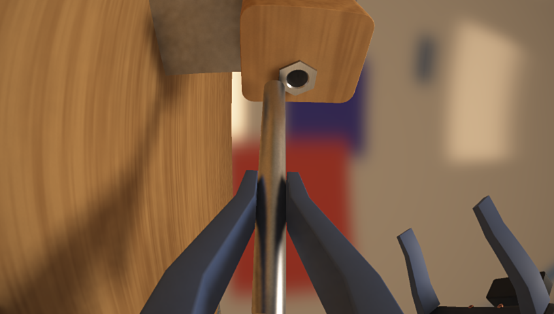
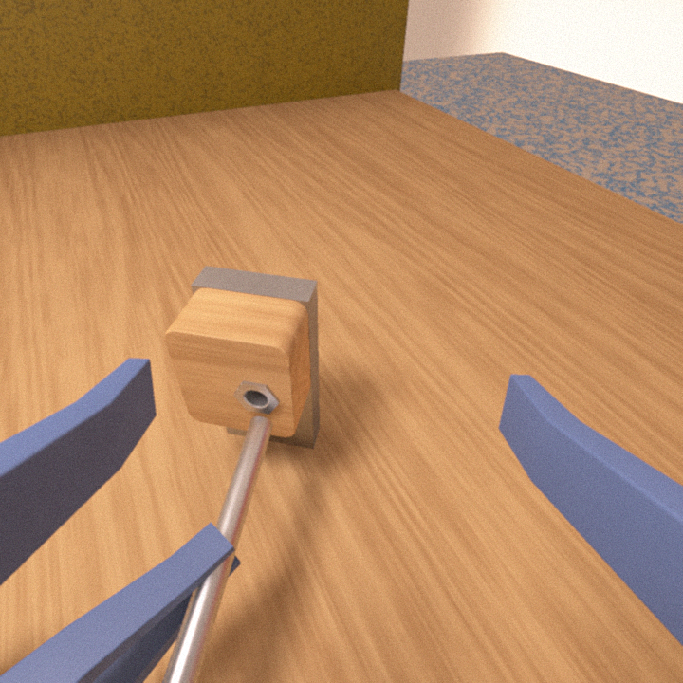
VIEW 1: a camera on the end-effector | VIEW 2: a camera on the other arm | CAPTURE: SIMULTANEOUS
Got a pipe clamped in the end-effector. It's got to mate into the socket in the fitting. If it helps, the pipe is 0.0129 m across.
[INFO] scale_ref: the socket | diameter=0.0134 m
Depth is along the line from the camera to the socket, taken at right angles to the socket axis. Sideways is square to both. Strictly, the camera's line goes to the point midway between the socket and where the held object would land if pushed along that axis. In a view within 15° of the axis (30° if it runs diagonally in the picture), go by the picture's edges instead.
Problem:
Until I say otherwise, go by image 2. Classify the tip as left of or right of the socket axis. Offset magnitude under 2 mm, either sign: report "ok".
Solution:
right
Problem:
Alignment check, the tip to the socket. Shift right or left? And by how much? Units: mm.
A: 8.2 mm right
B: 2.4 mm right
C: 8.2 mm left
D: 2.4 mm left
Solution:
C
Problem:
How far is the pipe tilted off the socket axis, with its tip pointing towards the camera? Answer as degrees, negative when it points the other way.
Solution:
3.1
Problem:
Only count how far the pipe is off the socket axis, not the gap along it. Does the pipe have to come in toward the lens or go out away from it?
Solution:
in
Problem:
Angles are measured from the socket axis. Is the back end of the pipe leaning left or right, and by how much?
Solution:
Right, 4.0°
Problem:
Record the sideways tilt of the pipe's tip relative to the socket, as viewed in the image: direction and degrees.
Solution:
Left, 4.0°
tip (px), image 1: [274, 88]
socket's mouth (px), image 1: [297, 79]
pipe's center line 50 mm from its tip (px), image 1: [272, 156]
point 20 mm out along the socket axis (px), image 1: [301, 100]
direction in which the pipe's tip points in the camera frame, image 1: [0.01, -0.83, 0.56]
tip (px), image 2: [262, 423]
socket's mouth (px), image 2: [255, 399]
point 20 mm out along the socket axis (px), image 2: [243, 428]
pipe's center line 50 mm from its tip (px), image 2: [234, 508]
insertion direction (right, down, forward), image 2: [0.19, -0.66, 0.72]
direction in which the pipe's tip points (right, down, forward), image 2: [0.15, -0.72, 0.68]
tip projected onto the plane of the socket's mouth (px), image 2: [264, 416]
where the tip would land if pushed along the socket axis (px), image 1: [274, 83]
